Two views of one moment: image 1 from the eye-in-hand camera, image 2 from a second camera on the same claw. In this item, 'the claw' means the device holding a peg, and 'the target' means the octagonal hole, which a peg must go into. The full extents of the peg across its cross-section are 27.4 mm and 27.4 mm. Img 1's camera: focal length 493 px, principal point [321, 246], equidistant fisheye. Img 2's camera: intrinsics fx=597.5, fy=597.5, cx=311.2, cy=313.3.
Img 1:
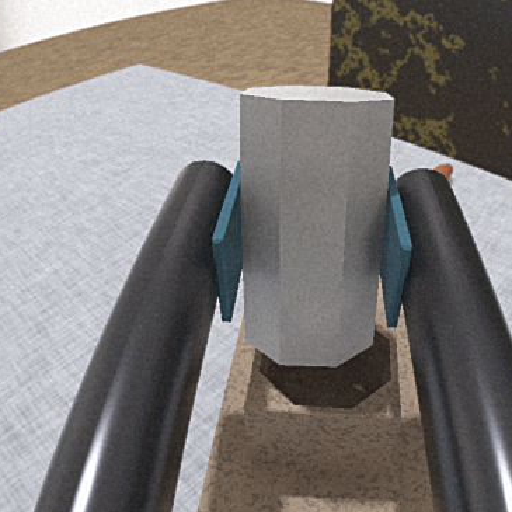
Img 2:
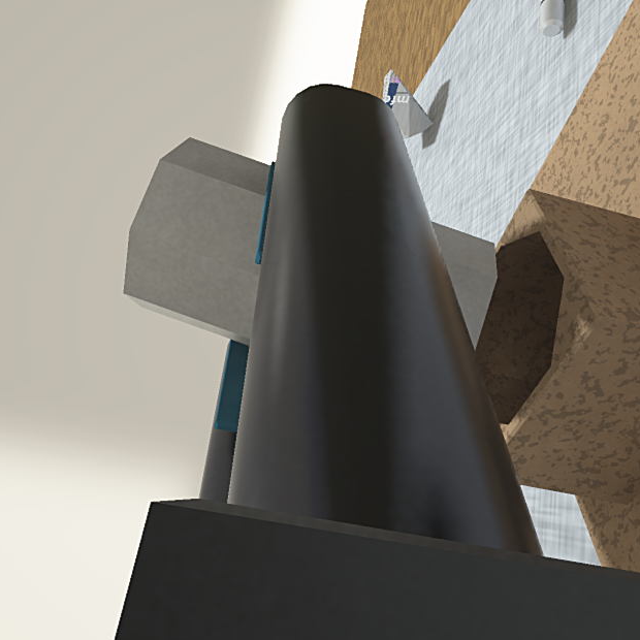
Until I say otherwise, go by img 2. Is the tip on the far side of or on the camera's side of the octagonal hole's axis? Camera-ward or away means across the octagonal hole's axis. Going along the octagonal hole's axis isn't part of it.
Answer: Far side
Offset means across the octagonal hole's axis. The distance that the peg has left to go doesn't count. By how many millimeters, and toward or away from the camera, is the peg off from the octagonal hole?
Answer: 4.9 mm away from the camera.
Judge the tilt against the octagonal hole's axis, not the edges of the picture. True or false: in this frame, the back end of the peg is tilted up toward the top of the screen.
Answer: True
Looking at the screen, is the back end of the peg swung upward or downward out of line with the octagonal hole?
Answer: upward
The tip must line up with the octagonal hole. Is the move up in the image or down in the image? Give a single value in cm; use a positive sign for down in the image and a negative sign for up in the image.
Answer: -0.16
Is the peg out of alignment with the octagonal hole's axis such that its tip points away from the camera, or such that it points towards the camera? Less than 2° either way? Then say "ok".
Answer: Towards
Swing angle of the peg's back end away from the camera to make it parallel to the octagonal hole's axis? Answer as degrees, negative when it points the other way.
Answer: -11
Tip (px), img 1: [309, 329]
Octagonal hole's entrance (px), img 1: [326, 355]
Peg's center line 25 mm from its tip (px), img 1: [312, 224]
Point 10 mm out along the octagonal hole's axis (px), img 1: [328, 324]
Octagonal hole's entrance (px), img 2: [504, 328]
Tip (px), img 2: [459, 329]
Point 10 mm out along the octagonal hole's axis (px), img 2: [444, 314]
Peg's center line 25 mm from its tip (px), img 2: [315, 278]
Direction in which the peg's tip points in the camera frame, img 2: [0.94, 0.33, -0.03]
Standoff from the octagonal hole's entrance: 0.51 cm
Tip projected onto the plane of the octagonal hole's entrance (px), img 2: [488, 335]
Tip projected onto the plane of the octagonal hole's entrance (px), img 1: [309, 344]
